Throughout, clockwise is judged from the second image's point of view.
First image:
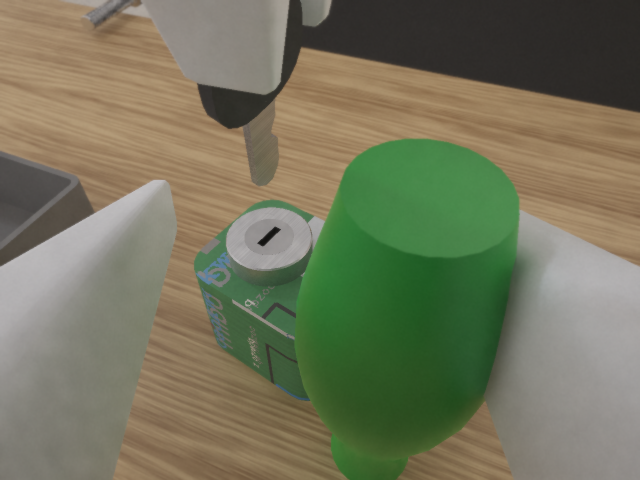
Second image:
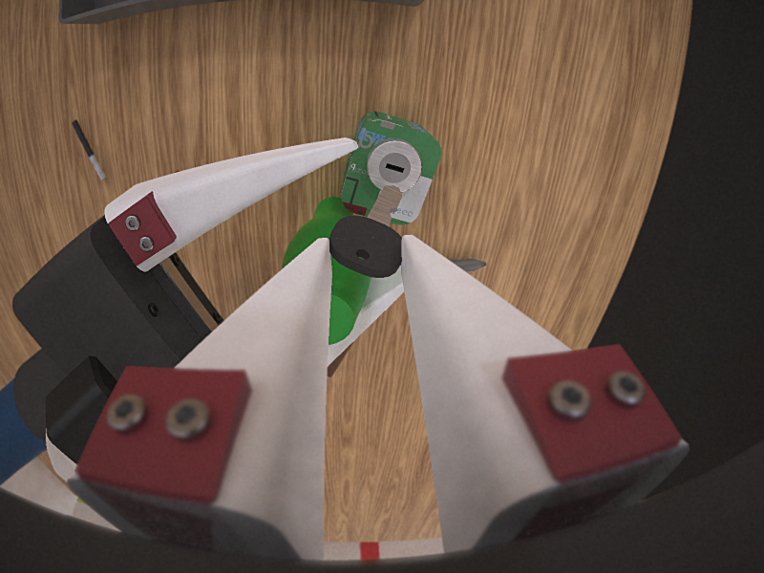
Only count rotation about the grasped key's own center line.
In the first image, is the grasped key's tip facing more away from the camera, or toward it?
Away
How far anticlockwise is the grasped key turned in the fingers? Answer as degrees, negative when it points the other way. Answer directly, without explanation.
-18.5
